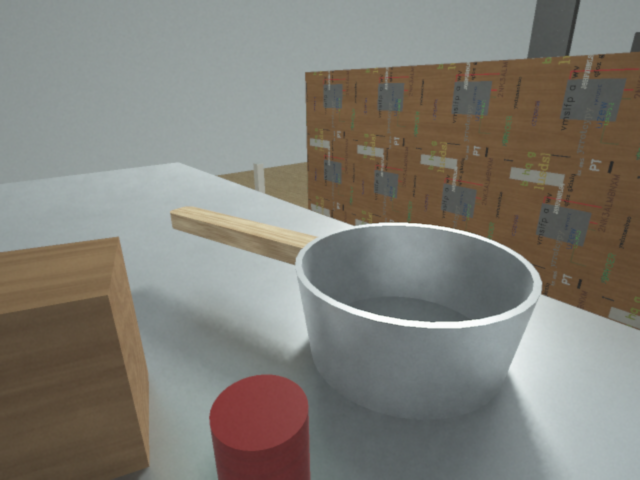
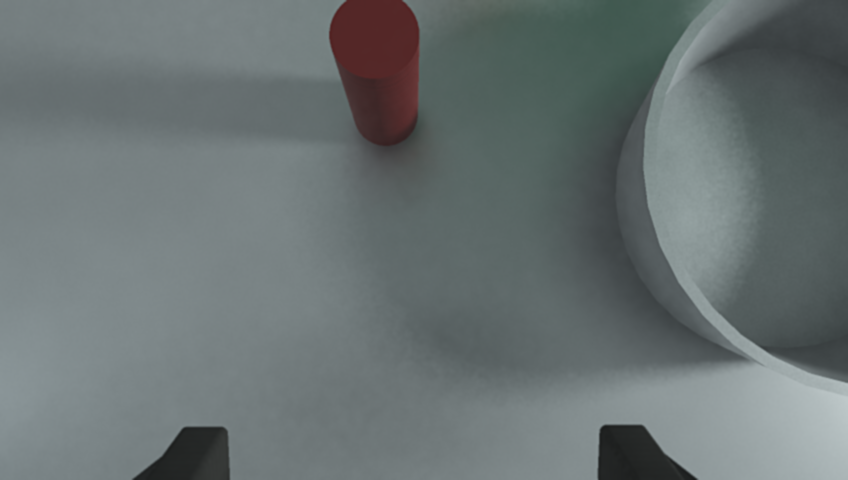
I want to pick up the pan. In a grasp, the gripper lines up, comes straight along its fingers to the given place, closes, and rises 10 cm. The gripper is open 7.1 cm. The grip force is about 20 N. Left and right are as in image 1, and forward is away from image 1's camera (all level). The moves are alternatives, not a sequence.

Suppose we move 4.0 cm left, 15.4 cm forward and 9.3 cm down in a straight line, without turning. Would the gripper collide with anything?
Yes

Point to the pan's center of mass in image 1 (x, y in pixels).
(389, 308)

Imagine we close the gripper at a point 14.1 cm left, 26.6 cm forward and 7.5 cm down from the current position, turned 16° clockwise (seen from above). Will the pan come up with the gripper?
No.
